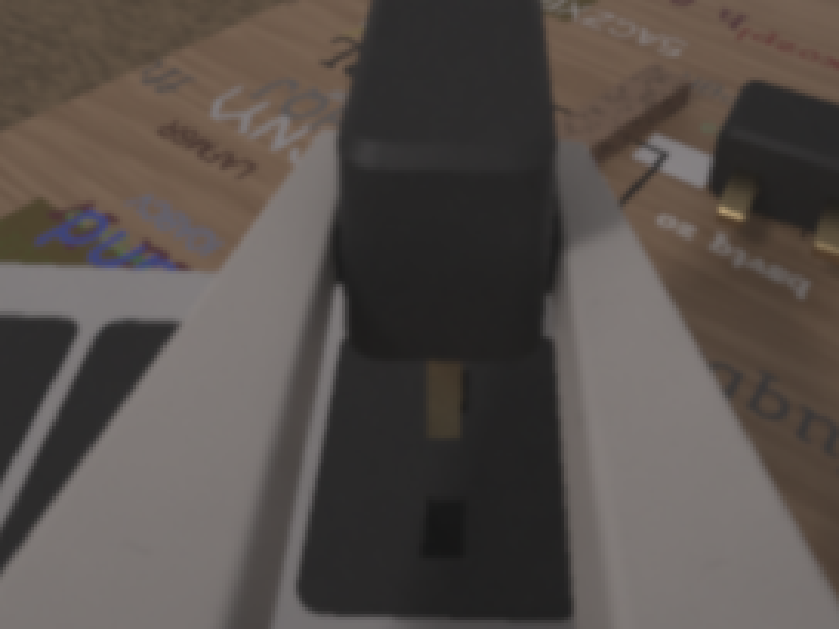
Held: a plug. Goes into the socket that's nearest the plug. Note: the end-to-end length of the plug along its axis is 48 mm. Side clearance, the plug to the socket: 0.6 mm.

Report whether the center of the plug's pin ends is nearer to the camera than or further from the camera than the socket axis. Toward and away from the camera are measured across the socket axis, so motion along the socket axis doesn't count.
Further

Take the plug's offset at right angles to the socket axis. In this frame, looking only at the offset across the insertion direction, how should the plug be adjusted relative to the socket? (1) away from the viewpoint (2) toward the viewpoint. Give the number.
2

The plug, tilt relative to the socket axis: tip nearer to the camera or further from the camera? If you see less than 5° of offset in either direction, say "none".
none

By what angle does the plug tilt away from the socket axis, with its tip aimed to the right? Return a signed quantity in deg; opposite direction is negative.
+2

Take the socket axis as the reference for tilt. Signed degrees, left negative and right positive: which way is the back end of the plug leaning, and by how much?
-2°

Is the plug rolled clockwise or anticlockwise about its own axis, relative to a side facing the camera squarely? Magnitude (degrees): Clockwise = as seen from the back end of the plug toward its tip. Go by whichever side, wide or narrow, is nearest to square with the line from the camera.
1° clockwise
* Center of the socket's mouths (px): [447, 453]
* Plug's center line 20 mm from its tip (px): [449, 236]
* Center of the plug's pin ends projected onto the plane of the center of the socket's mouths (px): [442, 436]
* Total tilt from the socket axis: 2°
